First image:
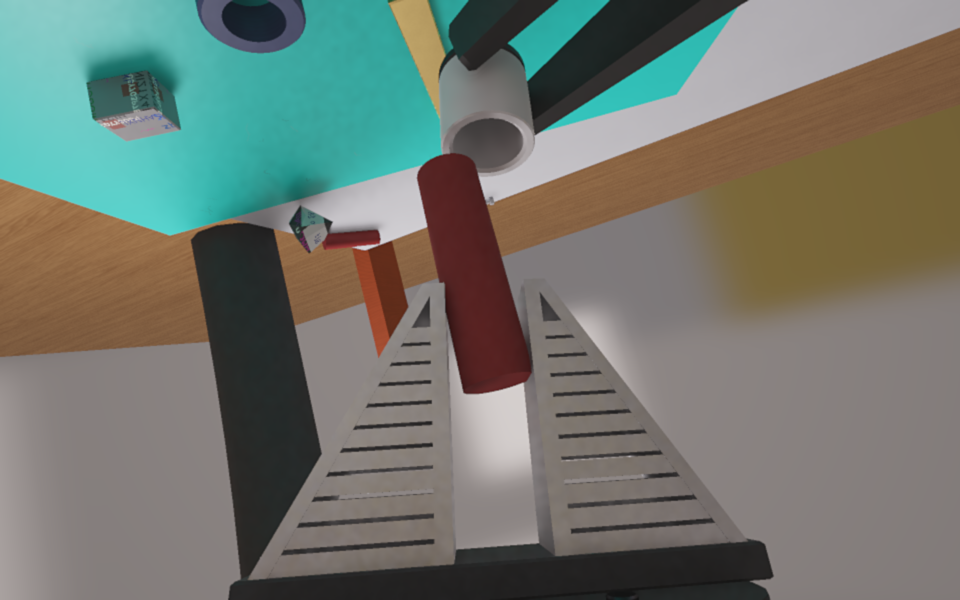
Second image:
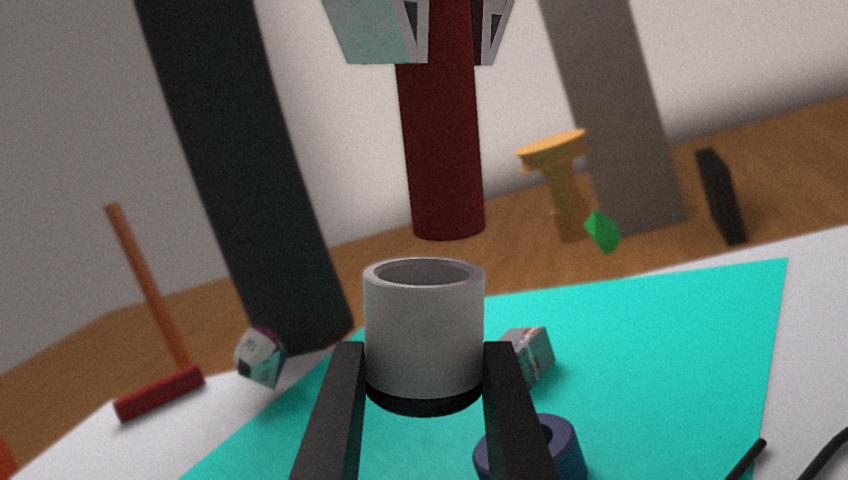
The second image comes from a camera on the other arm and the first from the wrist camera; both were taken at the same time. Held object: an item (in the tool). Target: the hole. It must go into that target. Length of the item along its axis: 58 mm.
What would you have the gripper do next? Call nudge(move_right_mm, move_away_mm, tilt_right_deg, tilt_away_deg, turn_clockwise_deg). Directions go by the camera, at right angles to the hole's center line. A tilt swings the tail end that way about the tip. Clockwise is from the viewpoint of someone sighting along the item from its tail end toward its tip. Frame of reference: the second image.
nudge(-5.5, -10.5, 6, 8, 0)
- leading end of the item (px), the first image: [446, 174]
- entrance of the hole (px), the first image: [488, 147]
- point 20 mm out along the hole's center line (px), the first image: [493, 209]
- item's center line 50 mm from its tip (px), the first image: [490, 348]
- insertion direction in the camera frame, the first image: [-0.06, -0.92, 0.38]
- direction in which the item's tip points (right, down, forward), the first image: [-0.23, -0.90, 0.37]
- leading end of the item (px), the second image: [449, 228]
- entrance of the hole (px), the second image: [423, 271]
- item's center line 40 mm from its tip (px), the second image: [432, 43]
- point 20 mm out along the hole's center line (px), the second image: [423, 176]
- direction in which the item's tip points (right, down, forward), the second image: [0.10, 0.93, 0.34]
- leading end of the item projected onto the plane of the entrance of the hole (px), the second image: [449, 259]
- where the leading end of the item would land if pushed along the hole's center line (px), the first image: [445, 153]
